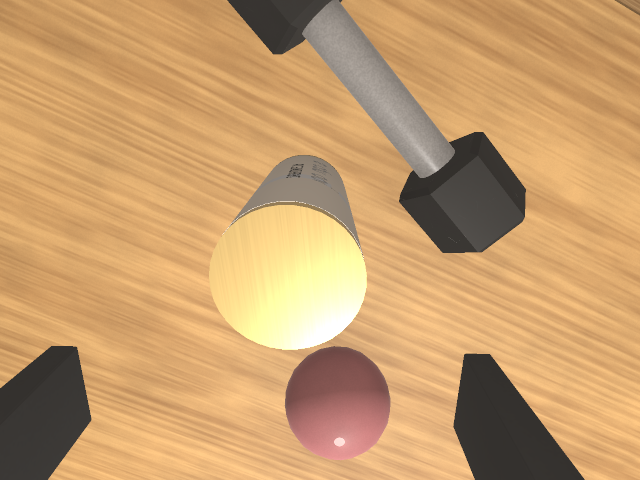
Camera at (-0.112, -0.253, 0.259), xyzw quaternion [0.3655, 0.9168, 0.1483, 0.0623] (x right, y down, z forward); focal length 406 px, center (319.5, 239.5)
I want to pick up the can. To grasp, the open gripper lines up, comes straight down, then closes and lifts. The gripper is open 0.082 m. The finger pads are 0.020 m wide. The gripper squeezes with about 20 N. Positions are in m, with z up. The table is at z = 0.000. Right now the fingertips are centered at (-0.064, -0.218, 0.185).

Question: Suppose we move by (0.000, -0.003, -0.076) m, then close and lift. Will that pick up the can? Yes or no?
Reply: Yes
